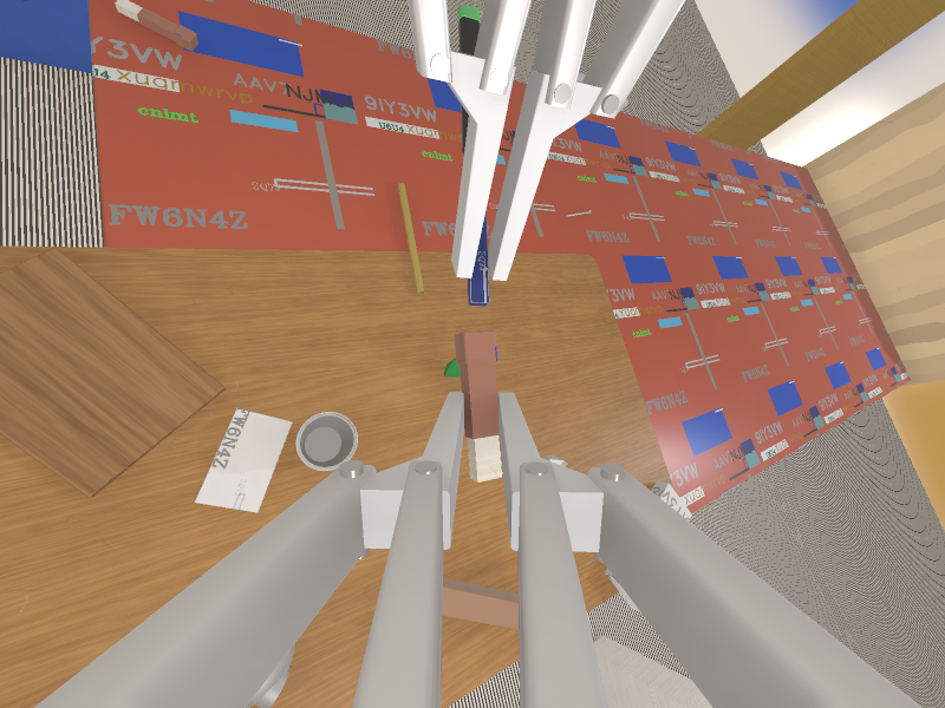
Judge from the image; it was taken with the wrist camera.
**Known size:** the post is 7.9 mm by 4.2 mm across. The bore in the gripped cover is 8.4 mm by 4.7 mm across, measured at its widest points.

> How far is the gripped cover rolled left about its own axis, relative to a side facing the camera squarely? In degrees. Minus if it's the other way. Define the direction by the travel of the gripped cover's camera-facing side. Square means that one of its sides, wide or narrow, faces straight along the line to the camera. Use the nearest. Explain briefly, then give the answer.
Across its leading end, its midline runs from (458, 333) to (490, 332)
Square to the camera, that would run from (457, 334) to (492, 331)
So it's rolled about 26° right
Answer: -26
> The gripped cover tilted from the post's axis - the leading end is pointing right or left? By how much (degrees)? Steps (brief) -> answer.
Leading end at (474, 332)
50 mm back along its center line: (485, 473)
If it were straight, that would be at (479, 477)
The difference has a component of 6.7 px right
At about 2.91 px/mm, that's 6.7 / 2.91 = 2.3 mm
Its back end leans asin(2.3 / 50) = 3° that way, so its leading end points left
Answer: left, 3°
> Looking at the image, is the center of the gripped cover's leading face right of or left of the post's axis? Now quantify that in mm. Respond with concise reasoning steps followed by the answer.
Leading end at (474, 332), post at (479, 304)
Gap along the axis ≈ 12.2 mm
Pushed straight on, it lands at (473, 300)
Its miss has a component of 5.3 px left
Scale that way ≈ 2.69 px/mm
Offset = 5.3 / 2.69 = 2.0 mm
Answer: left, 2.0 mm
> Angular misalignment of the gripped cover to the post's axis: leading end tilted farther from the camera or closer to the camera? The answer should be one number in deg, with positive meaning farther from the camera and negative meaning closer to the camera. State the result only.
-6
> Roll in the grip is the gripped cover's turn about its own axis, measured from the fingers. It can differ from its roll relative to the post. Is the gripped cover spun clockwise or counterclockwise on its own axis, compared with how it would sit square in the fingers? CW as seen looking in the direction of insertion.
clockwise
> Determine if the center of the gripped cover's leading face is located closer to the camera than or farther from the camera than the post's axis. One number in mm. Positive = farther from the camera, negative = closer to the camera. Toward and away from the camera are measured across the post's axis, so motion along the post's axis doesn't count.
-4.9
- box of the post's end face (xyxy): [467, 301, 490, 306]
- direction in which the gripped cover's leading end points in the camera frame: [-0.08, -1.00, 0.06]
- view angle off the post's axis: 73°
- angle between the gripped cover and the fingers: 75°
